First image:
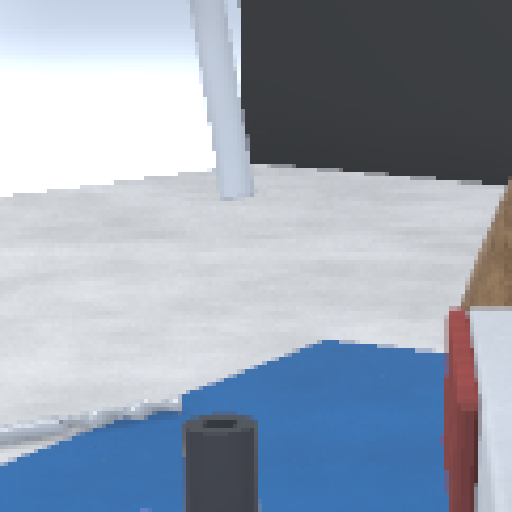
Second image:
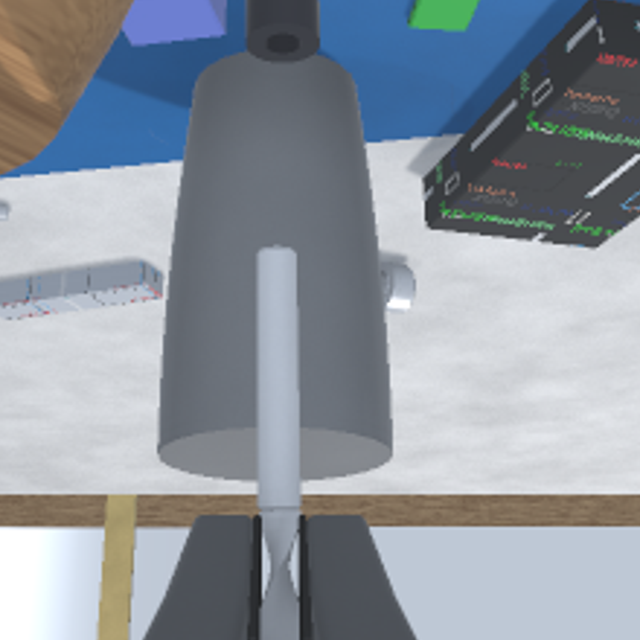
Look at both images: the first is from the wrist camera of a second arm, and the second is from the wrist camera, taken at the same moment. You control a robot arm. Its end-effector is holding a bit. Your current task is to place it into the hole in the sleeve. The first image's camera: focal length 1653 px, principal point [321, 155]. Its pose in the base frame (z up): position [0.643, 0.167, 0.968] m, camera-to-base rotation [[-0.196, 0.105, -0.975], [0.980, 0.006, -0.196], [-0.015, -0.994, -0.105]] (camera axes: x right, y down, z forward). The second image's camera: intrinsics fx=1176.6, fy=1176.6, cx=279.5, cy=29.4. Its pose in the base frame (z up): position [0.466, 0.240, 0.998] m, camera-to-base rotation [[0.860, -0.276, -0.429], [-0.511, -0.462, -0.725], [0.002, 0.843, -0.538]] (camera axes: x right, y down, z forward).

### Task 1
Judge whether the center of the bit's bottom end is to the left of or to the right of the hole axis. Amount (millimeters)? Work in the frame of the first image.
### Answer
3.8 mm right
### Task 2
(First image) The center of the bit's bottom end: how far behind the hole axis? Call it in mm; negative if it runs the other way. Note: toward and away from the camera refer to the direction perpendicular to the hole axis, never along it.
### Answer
-2.4
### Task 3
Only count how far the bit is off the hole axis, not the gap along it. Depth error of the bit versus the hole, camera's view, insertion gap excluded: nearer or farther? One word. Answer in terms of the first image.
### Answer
nearer
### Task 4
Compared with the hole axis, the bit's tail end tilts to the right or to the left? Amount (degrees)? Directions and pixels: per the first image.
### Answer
8° left
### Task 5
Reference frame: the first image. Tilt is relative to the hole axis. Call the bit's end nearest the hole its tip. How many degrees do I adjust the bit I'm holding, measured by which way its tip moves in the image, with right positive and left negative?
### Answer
-8°
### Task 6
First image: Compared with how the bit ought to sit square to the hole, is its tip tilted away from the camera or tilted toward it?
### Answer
Toward it
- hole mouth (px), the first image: [219, 423]
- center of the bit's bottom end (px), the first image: [238, 199]
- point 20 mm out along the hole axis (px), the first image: [217, 306]
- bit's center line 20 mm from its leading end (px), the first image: [219, 79]
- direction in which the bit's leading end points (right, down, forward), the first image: [0.15, 0.99, -0.01]
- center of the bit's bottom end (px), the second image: [276, 249]
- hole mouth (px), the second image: [282, 43]
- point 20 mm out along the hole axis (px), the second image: [283, 150]
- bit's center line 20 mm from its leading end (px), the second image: [278, 391]
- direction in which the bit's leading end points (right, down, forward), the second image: [-0.01, -0.93, 0.38]
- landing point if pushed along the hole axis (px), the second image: [276, 29]
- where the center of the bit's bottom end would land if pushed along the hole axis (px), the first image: [242, 426]
